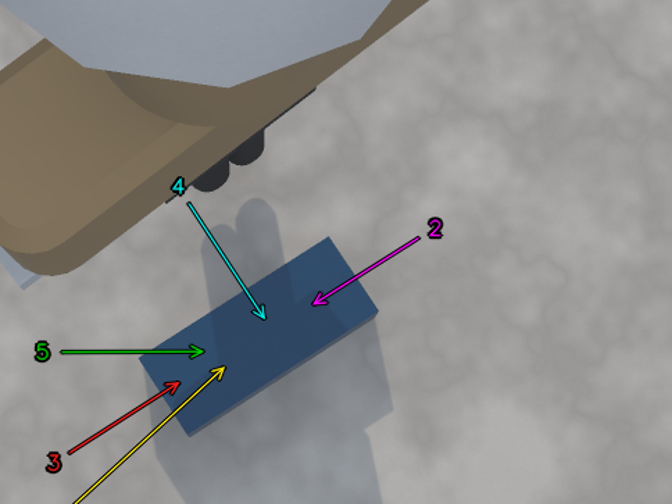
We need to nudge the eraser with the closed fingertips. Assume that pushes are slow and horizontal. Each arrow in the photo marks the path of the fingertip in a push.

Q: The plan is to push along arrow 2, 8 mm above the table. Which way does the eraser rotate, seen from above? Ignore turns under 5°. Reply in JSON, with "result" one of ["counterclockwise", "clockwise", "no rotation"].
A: {"result": "no rotation"}
